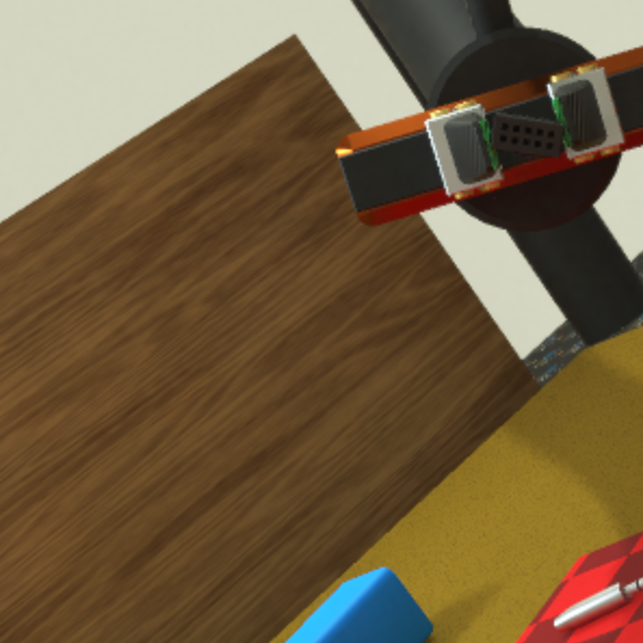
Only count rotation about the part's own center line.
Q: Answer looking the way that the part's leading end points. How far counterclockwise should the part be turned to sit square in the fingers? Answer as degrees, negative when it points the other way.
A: -25.1

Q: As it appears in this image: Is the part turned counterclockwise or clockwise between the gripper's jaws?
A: Clockwise

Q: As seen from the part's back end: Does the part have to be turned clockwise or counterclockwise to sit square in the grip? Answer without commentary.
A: Clockwise
